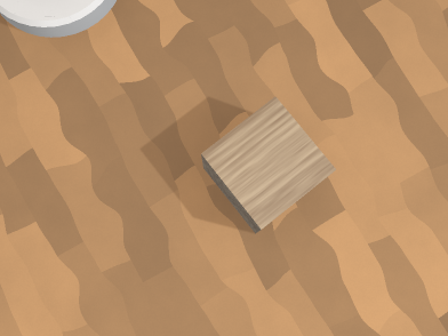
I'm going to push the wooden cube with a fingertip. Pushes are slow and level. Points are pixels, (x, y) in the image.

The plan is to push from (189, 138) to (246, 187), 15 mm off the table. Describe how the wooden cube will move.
It slides, and turns counterclockwise by about 35° (seen from above).
